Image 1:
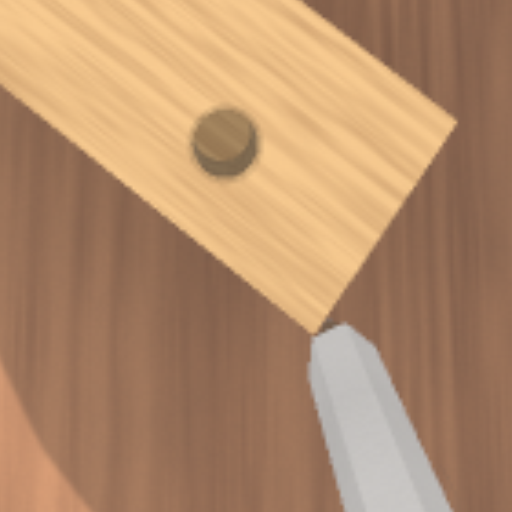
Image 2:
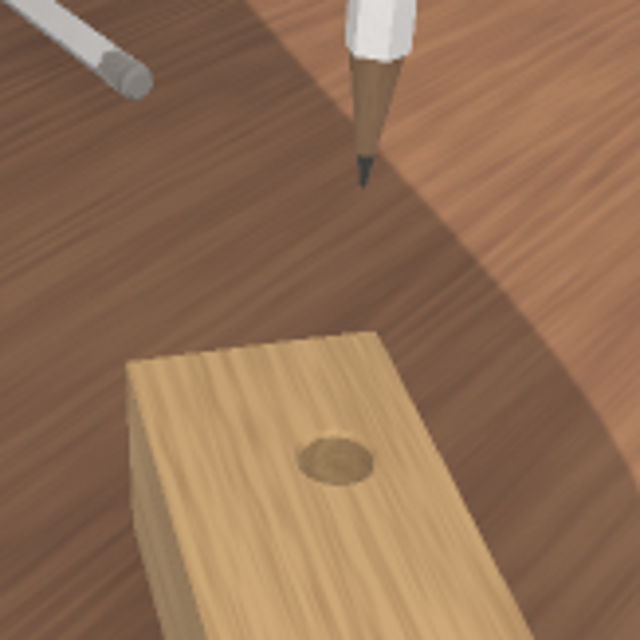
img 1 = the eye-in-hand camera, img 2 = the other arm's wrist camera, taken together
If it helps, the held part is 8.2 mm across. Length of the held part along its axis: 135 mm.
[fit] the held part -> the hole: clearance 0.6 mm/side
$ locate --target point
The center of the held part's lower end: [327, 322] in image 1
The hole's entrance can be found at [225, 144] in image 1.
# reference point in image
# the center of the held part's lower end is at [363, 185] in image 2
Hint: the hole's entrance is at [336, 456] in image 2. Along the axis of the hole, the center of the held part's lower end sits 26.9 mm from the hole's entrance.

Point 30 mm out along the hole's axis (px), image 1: [232, 170]
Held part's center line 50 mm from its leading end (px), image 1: [371, 443]
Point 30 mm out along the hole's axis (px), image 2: [353, 256]
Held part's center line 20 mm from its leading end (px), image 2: [378, 43]
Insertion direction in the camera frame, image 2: [-0.10, 0.72, 0.69]
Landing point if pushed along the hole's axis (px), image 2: [348, 354]
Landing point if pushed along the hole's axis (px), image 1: [309, 280]

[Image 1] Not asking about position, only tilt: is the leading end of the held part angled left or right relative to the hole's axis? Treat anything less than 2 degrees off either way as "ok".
ok

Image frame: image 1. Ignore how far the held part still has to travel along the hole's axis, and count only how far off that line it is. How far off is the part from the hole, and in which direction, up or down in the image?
18.4 mm down

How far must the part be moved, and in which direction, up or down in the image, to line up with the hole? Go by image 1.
18.4 mm up

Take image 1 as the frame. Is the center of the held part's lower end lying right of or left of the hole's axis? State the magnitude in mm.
Right, 11.8 mm

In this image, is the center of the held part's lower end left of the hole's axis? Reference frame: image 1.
No
